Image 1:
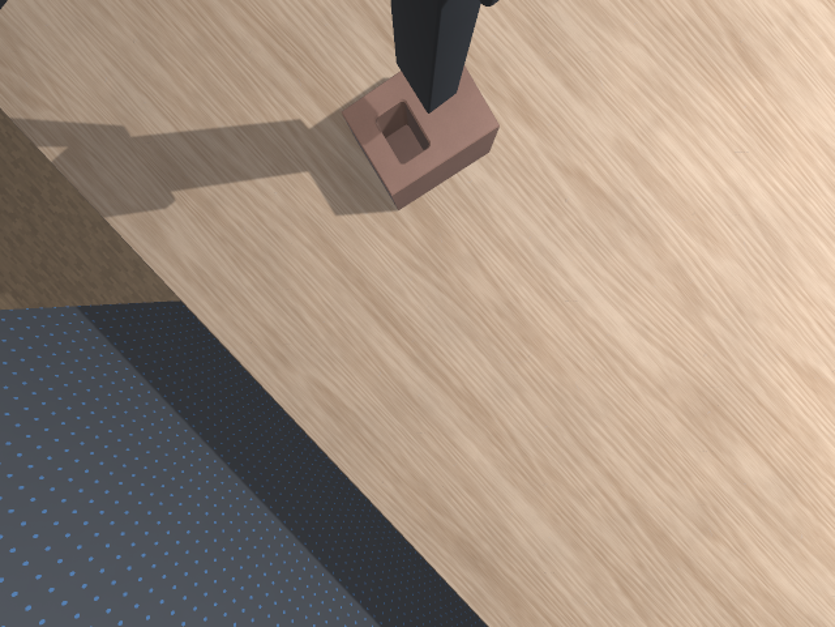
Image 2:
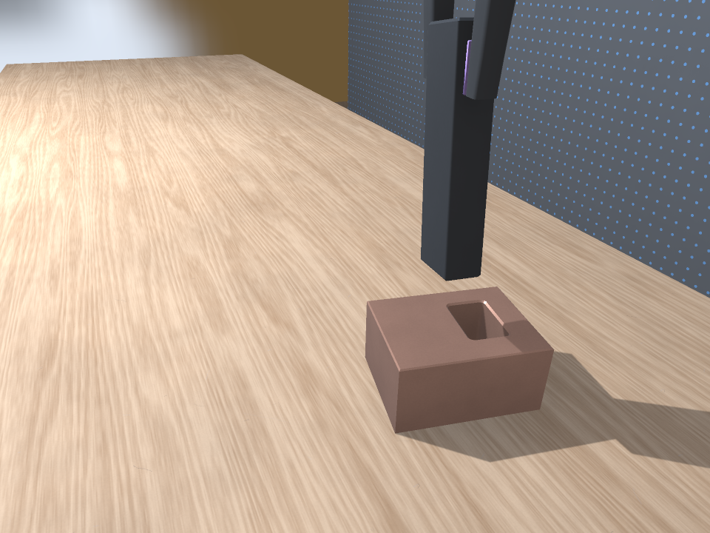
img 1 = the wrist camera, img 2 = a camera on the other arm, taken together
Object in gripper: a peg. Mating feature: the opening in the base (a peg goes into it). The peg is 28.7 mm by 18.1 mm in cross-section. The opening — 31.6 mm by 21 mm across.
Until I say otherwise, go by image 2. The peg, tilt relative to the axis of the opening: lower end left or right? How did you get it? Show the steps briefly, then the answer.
Lower end at [449, 268]
50 mm back along its center line: [455, 163]
If it were straight, that would be at [460, 166]
The difference has a component of 6.7 px left
At about 2.33 px/mm, that's 6.7 / 2.33 = 2.9 mm
Its back end leans asin(2.9 / 50) = 3° that way, so its lower end points right
Answer: right
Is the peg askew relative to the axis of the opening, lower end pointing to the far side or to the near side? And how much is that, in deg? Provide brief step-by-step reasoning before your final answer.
If it were straight, the peg would be seen about 62° from end-on
It's seen about 69° from end-on
Its back end leans 69 - 62 = 7° to the far side, so its lower end points to the near side
Answer: 7 degrees to the near side
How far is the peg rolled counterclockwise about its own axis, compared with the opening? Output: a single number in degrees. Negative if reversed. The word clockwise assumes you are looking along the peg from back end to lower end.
3
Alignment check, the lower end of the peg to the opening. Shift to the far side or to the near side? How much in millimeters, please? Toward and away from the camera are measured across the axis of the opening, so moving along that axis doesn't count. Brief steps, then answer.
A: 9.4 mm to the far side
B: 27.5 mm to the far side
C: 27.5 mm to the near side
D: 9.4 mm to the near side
Image 2: lower end at [449, 268], opening at [477, 318]
Image 1: lower end at [426, 78], opening at [402, 131]
Let g be the gap along the axis, d the offset away from image 2's camera, and s the offset to the right in image 2
s ≈ -16.5 mm
In image 2 it looks 21.2 mm out along the axis: 0.84 g + 0.54 d + 0.02 s = 21.2
In image 1 it looks 20.0 mm out along the axis: 0.43 g - 0.89 d + 0.12 s = 20.0
Solving: g = 31.7 mm, d = -9.4 mm
Answer: A
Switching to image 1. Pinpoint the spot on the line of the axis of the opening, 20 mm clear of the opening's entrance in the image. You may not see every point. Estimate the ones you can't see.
[398, 114]
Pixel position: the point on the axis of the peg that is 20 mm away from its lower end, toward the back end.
[428, 54]
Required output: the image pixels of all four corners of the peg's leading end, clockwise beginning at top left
[398, 63], [424, 43], [454, 92], [428, 112]
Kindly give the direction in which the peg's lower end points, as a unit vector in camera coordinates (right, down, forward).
[-0.01, -0.19, 0.98]
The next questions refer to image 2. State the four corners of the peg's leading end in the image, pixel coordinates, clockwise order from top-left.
[422, 261], [452, 257], [477, 276], [446, 281]
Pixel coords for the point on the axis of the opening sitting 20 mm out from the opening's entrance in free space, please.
[482, 285]
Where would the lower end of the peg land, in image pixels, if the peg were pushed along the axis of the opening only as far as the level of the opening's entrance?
[443, 324]
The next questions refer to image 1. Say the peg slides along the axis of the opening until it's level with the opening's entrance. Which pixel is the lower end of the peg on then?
[428, 112]
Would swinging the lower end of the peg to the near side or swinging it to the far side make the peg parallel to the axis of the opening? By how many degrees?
7 degrees to the near side
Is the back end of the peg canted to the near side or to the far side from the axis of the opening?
near side
